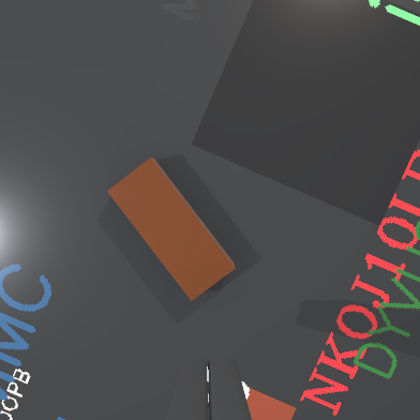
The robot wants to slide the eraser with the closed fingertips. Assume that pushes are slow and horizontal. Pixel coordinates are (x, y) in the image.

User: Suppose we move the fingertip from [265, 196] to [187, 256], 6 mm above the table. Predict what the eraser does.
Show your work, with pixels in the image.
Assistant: In the image, it goes mostly left.
The center of mass is at [172, 228].
The push's line passes below the center of mass.
Pushing left, below the center of mass, turns it clockwise.
Answer: It slides, and turns clockwise by about 40° (seen from above).
